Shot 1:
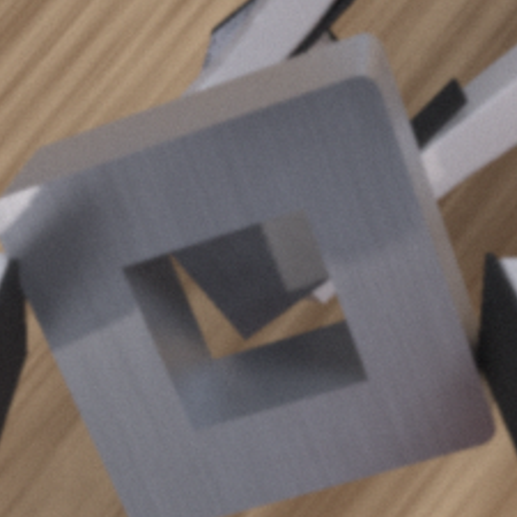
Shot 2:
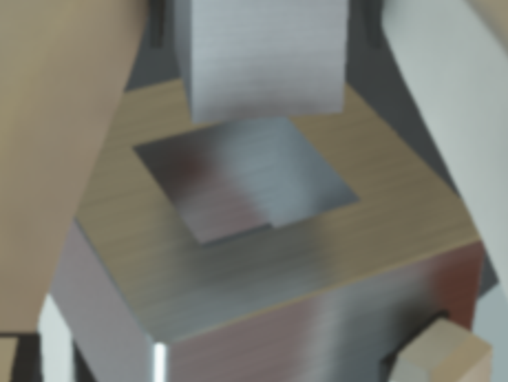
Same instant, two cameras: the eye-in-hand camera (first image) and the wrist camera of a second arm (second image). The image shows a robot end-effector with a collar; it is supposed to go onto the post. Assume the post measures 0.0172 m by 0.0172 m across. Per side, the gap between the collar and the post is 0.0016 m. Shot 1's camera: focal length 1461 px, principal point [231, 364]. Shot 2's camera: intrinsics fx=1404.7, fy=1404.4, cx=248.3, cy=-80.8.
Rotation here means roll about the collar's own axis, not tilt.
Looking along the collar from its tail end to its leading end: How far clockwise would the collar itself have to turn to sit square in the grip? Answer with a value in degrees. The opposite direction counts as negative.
21.9
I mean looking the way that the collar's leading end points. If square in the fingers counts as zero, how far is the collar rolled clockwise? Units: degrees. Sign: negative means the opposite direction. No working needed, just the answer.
-21.9
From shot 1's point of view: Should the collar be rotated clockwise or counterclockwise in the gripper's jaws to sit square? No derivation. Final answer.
clockwise
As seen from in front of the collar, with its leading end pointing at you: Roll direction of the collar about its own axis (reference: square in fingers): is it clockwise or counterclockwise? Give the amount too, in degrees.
clockwise, 21.9 deg
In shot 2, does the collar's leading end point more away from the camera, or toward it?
toward
